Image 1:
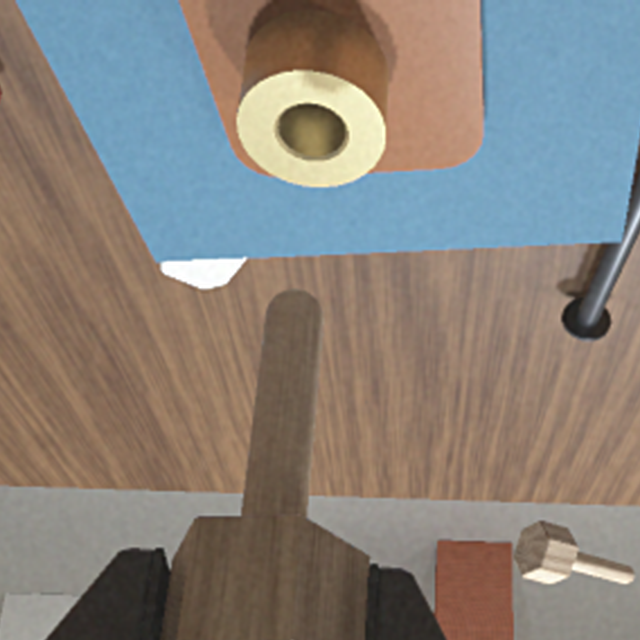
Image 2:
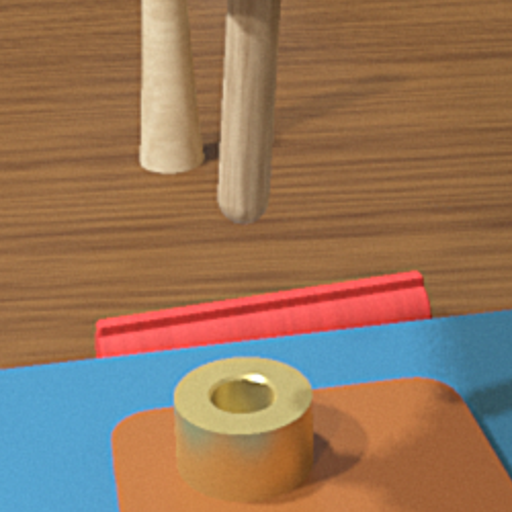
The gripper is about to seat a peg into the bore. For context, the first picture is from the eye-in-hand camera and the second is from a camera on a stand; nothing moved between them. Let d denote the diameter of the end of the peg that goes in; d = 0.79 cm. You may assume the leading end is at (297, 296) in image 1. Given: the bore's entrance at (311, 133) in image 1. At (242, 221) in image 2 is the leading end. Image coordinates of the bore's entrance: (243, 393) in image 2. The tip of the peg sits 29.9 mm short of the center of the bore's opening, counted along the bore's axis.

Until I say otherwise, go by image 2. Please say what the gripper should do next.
Tilt the peg's back end 5° left, pivoting on its leading end. Shift the peg 0.8 mm left. Then slide it straight in.
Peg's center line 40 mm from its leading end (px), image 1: (269, 563)
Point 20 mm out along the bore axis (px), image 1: (301, 242)
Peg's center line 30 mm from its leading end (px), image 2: (252, 34)
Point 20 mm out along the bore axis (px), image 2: (239, 279)
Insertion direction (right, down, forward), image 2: [0.03, 0.97, 0.24]
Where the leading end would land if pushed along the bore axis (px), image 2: (248, 394)
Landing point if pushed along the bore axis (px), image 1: (312, 128)

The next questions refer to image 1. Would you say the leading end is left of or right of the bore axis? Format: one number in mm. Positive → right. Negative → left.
0.1

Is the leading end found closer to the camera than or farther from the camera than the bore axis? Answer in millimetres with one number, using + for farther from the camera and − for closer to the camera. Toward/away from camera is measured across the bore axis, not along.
-0.9

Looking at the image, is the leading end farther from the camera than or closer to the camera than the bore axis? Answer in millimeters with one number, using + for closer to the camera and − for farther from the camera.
0.9
